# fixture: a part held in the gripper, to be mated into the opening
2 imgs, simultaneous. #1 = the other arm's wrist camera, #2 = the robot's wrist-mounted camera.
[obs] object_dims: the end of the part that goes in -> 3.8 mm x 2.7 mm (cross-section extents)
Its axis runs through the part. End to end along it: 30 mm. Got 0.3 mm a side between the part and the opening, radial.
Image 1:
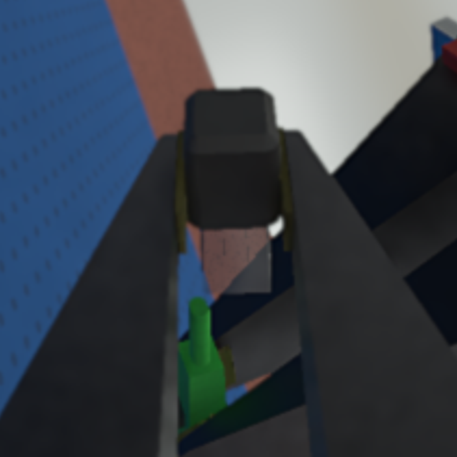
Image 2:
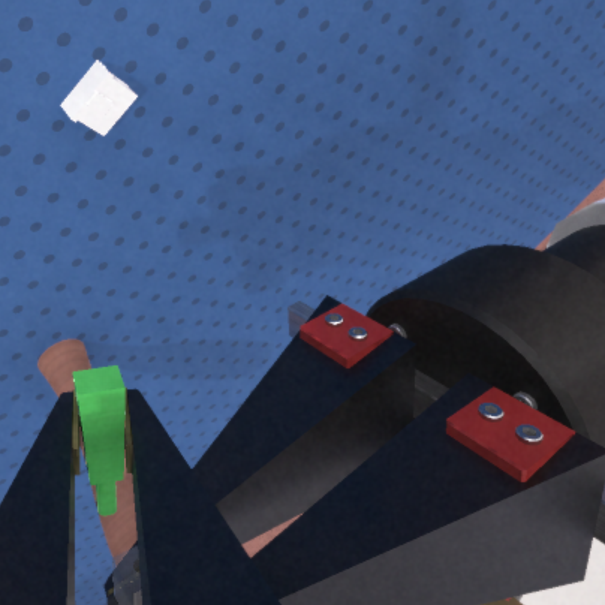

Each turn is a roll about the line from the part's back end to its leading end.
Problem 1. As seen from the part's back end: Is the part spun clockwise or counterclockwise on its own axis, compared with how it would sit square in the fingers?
counterclockwise
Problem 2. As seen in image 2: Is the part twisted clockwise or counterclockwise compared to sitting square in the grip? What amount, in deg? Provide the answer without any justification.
8.3 degrees counterclockwise
